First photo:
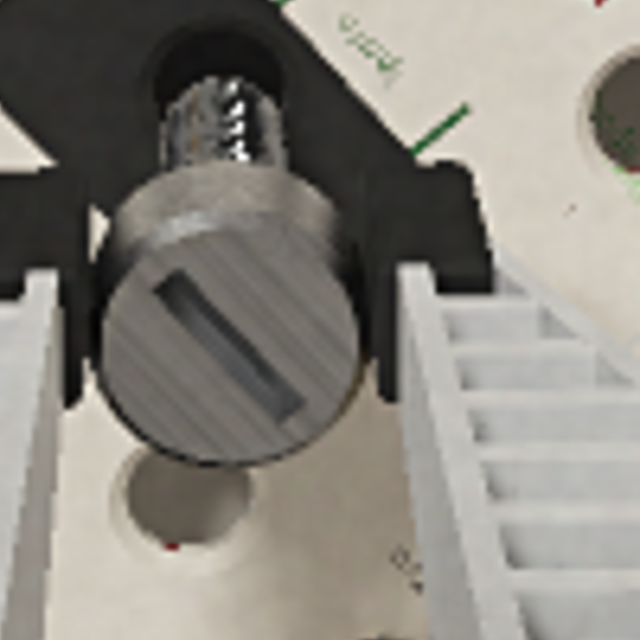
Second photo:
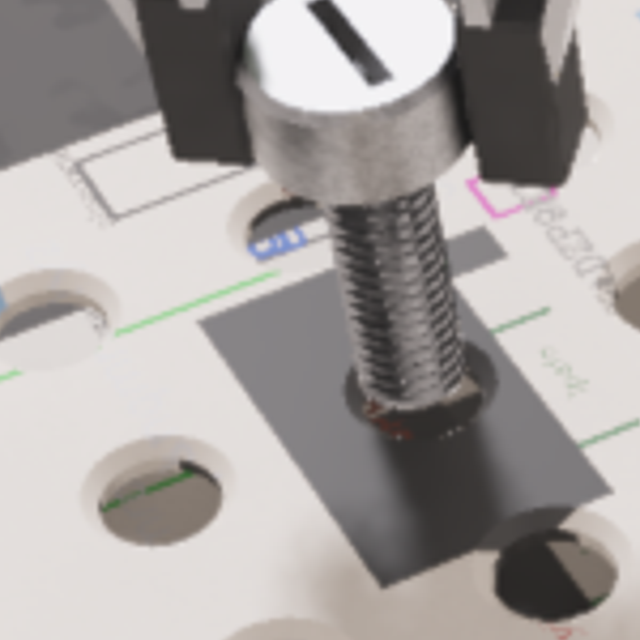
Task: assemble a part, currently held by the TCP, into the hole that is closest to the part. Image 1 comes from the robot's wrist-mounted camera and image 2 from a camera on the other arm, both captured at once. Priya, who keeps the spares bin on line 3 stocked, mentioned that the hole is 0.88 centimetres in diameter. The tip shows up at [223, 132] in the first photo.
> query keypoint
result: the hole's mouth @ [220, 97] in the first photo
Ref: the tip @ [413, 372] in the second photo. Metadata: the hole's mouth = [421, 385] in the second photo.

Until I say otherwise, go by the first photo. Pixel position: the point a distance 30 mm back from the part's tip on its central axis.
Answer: [229, 341]
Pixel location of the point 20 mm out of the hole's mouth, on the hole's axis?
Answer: [237, 209]
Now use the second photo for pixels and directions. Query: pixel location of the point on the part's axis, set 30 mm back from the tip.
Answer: [350, 47]
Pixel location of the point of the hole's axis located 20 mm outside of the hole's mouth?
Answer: [395, 172]
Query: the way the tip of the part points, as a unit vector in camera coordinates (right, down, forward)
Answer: [0.08, 0.66, 0.75]
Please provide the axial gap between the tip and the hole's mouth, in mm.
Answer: 3 mm
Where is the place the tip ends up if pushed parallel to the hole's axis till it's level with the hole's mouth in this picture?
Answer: [416, 399]
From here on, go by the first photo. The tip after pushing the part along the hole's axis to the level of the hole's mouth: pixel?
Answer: [221, 119]
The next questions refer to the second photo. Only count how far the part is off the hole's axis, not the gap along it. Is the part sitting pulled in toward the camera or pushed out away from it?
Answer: Pulled in toward the camera, 1 mm.
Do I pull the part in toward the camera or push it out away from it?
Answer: Push it out away from the camera, 1 mm.
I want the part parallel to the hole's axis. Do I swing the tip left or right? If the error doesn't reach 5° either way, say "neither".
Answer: neither
